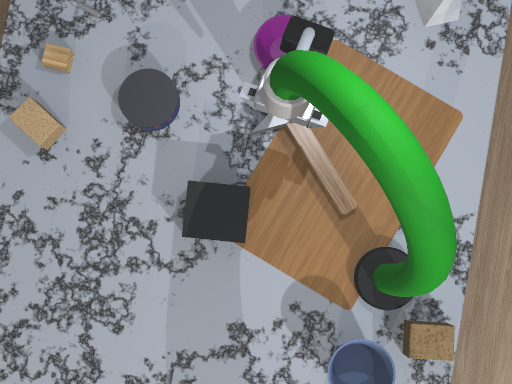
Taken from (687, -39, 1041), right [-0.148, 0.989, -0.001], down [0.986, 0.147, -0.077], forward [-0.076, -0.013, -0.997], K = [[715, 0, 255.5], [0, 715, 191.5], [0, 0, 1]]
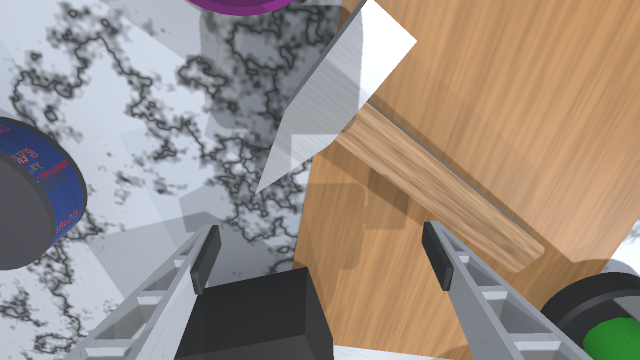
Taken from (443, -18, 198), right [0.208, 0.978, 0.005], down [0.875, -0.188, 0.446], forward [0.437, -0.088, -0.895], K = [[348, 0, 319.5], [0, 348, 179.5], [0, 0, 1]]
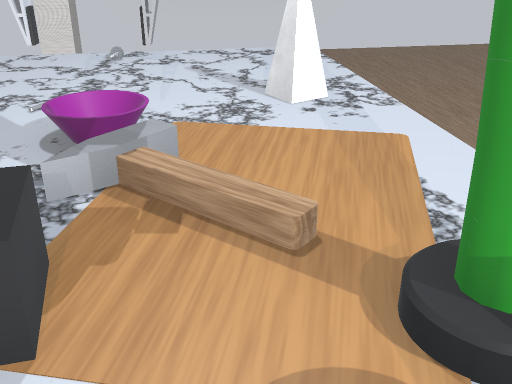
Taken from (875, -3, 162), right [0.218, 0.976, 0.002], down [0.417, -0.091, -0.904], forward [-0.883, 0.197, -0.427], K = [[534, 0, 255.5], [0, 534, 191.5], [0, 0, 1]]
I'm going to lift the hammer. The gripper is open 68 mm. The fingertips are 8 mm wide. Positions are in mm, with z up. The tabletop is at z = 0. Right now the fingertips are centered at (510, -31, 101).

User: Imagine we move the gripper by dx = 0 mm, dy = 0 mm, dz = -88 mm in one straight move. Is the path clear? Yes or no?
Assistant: No

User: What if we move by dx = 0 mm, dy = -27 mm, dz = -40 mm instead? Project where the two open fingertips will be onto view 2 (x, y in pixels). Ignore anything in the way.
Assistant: (185, 192) and (337, 190)

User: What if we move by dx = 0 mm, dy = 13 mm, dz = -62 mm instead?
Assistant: (277, 156) and (415, 154)

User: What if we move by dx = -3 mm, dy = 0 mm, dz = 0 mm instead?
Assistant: (217, 227) and (421, 224)
